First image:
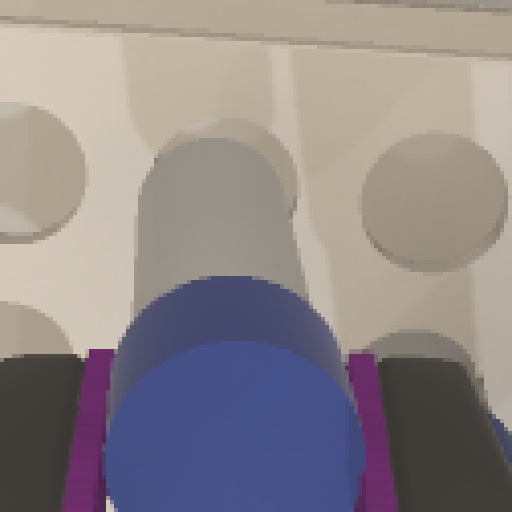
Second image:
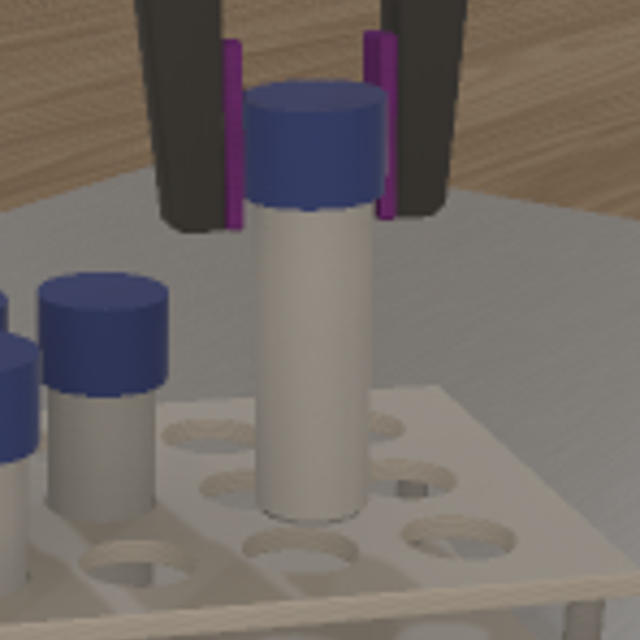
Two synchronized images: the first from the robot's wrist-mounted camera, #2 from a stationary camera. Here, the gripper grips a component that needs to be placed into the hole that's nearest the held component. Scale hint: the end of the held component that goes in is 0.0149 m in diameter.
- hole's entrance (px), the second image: [300, 549]
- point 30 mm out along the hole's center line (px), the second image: [310, 331]
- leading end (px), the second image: [311, 505]
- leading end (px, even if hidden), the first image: [211, 205]
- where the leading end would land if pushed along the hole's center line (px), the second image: [309, 549]
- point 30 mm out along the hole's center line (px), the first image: [221, 298]
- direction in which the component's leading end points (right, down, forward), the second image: [0.04, 0.92, 0.39]
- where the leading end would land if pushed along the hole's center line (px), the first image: [212, 186]
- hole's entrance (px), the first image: [223, 189]
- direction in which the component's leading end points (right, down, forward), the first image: [-0.05, -0.26, 0.97]
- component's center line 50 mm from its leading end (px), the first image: [232, 434]

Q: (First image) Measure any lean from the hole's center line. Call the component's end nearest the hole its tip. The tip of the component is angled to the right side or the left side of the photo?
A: It is angled to the left side.

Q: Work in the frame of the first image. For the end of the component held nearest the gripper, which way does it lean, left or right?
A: right

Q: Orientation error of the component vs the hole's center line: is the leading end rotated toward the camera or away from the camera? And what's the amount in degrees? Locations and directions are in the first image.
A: 0°

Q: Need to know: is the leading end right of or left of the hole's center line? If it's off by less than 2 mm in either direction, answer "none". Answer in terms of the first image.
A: none

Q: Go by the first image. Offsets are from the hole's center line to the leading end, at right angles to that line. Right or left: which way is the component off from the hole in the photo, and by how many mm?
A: Left, 1.2 mm
